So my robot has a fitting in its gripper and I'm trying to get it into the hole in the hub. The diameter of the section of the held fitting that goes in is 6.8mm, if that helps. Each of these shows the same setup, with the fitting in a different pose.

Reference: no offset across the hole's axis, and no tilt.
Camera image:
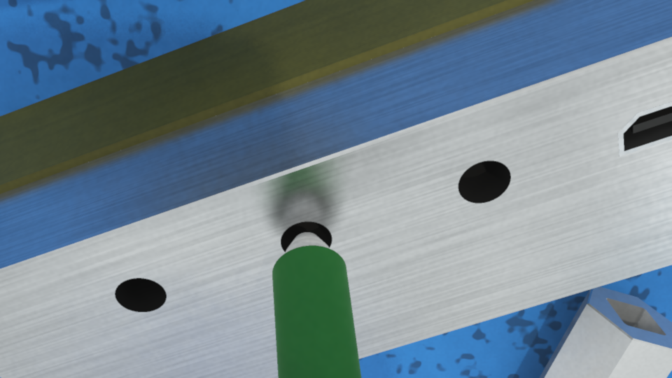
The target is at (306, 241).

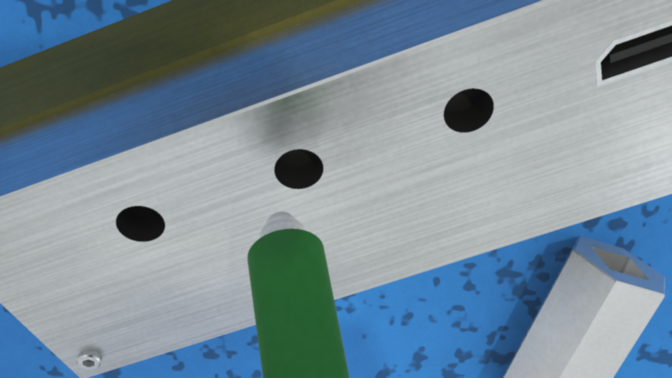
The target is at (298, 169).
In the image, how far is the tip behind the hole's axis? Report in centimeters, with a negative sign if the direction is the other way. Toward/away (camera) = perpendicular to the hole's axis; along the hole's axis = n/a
0.1
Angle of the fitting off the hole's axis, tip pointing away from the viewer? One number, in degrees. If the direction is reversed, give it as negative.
-6
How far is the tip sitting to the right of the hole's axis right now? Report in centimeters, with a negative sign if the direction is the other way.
-0.3

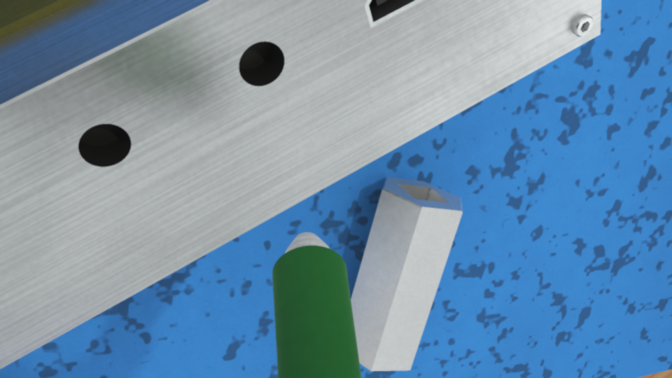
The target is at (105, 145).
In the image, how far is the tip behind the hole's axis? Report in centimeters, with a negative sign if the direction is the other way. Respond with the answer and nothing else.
1.4
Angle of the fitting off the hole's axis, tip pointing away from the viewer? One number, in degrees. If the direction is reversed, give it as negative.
5
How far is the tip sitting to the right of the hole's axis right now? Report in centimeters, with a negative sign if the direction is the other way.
2.1

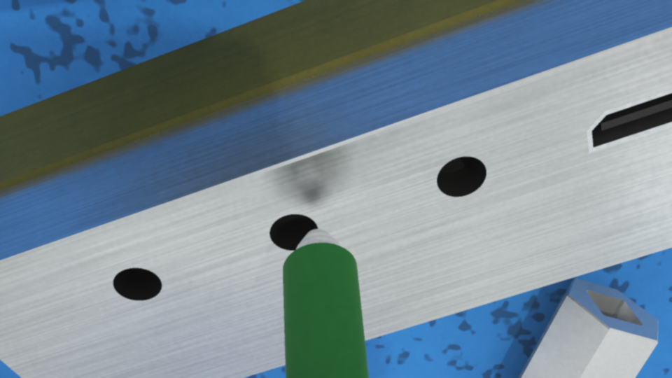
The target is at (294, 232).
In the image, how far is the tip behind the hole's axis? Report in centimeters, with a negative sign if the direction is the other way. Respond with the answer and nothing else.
-0.3
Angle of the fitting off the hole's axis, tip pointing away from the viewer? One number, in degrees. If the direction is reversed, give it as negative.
-1
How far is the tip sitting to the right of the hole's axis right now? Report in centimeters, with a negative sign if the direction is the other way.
0.4

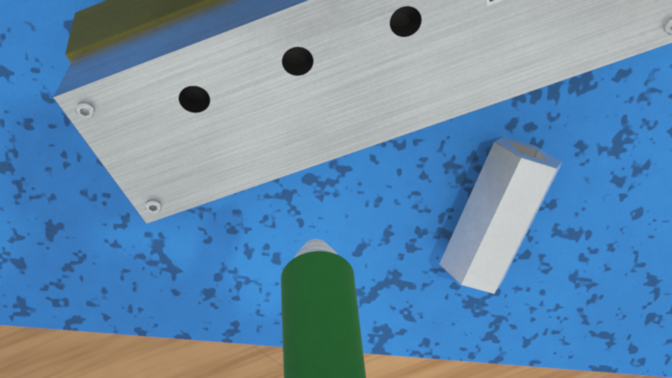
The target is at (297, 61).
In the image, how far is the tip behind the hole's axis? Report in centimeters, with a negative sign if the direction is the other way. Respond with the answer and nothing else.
-0.3
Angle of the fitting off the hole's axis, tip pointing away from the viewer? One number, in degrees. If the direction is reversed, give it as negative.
2
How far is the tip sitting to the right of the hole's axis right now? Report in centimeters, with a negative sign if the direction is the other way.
-0.1

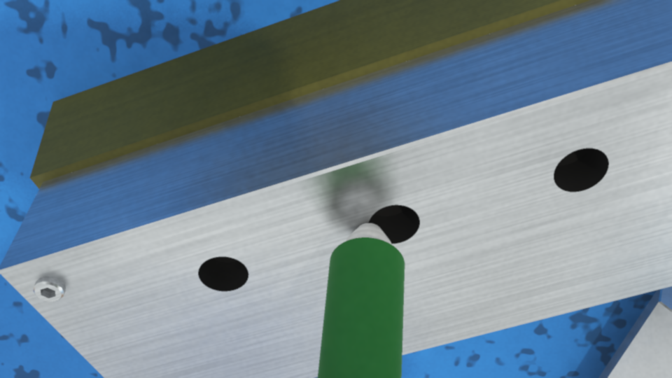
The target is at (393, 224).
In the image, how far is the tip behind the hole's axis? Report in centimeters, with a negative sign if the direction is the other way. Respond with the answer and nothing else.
0.0
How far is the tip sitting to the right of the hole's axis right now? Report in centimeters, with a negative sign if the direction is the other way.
-0.4
